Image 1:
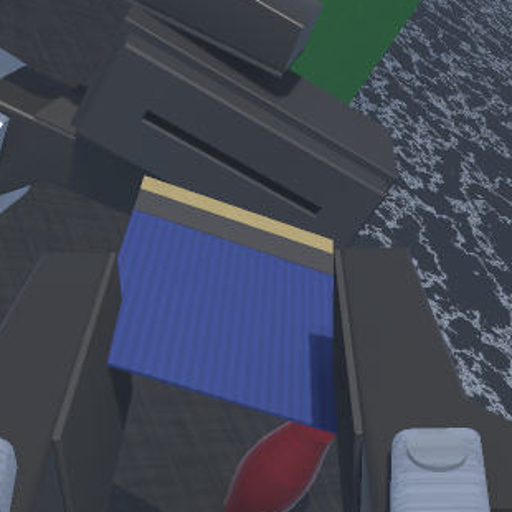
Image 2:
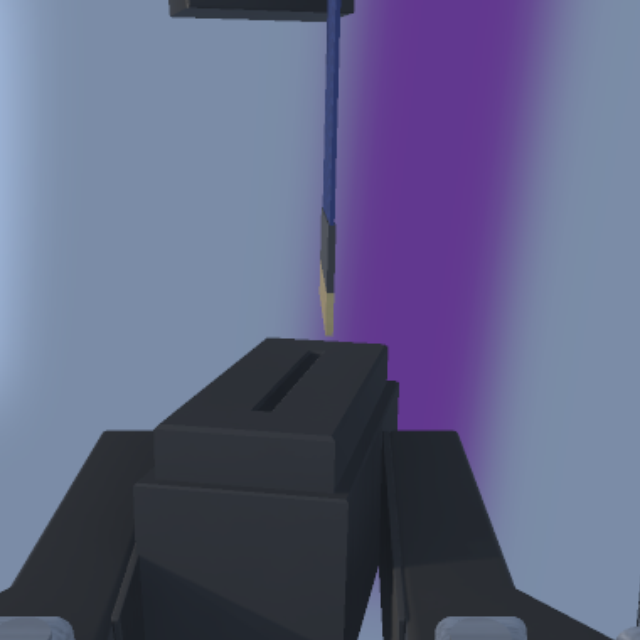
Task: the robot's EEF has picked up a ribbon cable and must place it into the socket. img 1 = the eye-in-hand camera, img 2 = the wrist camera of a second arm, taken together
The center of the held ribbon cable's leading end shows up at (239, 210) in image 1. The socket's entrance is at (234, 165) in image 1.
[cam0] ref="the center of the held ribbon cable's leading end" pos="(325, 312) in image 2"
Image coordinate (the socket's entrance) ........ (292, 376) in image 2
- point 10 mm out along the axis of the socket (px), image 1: (230, 196)
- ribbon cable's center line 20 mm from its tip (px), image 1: (230, 283)
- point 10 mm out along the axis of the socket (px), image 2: (294, 281)
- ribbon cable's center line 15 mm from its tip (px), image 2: (329, 164)
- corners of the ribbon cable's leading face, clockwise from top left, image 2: (319, 293), (325, 293), (332, 335), (325, 335)
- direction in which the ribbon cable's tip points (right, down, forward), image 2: [-0.03, 0.95, 0.32]
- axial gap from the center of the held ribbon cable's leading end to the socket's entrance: 6.6 mm
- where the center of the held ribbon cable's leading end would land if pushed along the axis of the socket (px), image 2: (323, 372)
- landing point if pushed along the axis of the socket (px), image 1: (242, 190)

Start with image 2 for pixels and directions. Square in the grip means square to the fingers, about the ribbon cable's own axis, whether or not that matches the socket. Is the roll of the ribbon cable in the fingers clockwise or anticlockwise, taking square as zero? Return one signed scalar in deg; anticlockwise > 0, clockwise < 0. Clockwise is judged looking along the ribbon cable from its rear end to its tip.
-21

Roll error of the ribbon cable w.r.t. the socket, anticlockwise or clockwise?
anticlockwise

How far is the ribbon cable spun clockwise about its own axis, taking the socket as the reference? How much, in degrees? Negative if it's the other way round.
-11

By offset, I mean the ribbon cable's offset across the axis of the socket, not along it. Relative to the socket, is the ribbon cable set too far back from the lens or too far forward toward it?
Too far back from the lens, 2.4 mm.

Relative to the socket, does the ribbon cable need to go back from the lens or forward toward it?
Forward toward the lens, 2.4 mm.

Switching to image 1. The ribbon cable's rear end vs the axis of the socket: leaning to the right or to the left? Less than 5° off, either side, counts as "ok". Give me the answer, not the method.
ok
